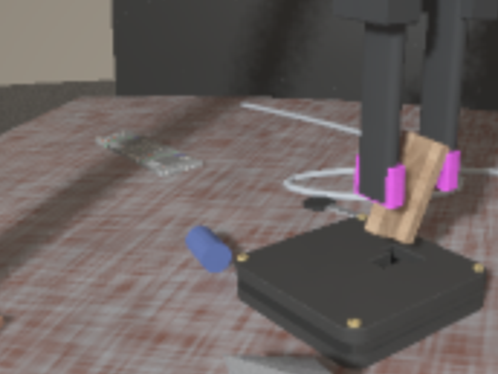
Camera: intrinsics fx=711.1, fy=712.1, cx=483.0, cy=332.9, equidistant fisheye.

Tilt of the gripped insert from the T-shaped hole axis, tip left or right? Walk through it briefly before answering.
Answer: Tip at (384,234)
30 mm back along its center line: (407,174)
If it were straight, that would be at (385,173)
The difference has a component of 21.8 px right
At about 2.18 px/mm, that's 21.8 / 2.18 = 10.0 mm
Its top leans asin(10.0 / 30) = 19° that way, so its tip points left
=> Left

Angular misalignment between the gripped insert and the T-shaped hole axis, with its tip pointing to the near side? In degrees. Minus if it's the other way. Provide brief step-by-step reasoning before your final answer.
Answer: If it were straight, the gripped insert would be seen about 67° from end-on
It's seen about 81° from end-on
Its top leans 81 - 67 = 14° to the far side, so its tip points to the near side
=> 14

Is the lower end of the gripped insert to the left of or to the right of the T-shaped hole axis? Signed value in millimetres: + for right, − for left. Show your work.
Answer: Tip at (384,234), T-shaped hole at (393,257)
Gap along the axis ≈ 13.7 mm
Pushed straight in, it lands at (383,260)
Its miss has a component of 9.4 px left
Scale that way ≈ 2.07 px/mm
Offset = 9.4 / 2.07 = 4.5 mm
=> -4.5

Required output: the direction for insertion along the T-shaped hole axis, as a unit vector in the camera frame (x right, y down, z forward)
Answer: [-0.08, 0.85, 0.51]

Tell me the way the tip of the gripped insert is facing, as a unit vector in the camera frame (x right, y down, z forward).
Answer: [-0.38, 0.90, 0.23]
